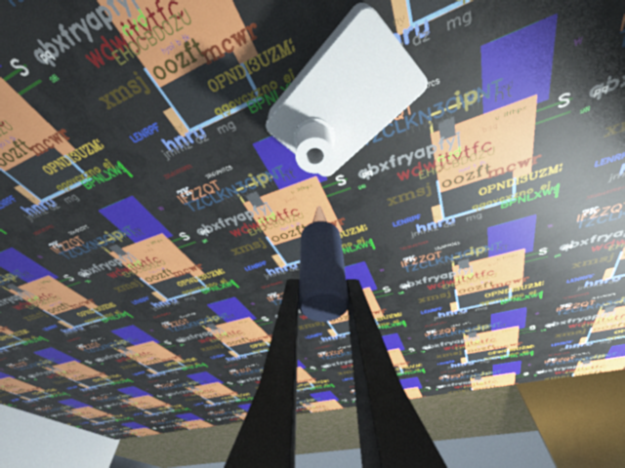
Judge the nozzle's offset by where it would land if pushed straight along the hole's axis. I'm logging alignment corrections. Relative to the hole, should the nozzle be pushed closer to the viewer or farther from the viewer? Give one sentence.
It should be pushed closer to the viewer.
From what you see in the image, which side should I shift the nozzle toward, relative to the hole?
The left
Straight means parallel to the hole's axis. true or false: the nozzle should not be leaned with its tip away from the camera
true
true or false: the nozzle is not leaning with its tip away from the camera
false
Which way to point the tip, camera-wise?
Toward the camera.
